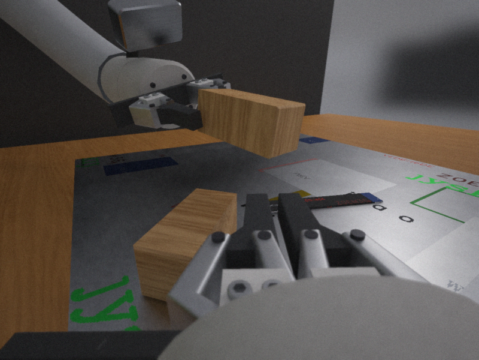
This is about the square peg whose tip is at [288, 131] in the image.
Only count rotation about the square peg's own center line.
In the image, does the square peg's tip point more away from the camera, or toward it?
toward
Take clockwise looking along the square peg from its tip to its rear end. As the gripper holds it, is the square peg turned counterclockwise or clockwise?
clockwise
